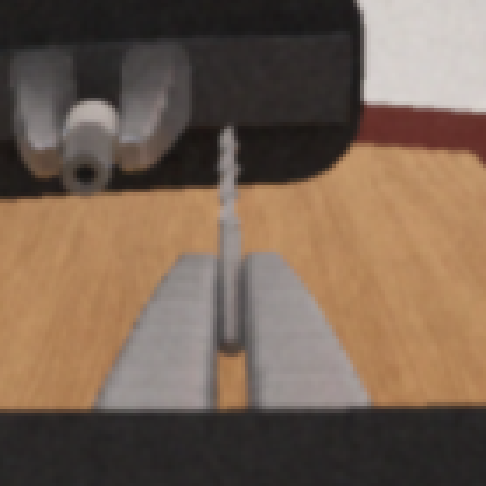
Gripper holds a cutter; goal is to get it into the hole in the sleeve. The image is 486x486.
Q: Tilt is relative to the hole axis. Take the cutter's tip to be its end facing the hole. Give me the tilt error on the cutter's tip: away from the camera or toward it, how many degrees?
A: Toward the camera, 9°
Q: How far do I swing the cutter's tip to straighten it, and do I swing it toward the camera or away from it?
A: 9°, away from the camera
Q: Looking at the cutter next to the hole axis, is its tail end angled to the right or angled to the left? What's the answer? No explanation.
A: left
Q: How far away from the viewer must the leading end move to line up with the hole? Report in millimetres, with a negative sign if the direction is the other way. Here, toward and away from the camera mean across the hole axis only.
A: 7.4
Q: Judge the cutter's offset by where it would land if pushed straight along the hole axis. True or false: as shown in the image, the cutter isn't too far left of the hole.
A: True
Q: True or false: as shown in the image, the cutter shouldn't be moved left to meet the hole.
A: False
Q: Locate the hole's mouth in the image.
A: [85, 175]
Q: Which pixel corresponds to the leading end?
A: [228, 135]
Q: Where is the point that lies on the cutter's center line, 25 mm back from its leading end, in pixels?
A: [229, 211]
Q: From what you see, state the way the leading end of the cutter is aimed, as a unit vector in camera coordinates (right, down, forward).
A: [0.00, -0.62, 0.78]
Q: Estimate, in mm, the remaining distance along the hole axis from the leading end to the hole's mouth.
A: 3.6 mm
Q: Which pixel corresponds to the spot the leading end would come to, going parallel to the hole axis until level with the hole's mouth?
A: [227, 129]
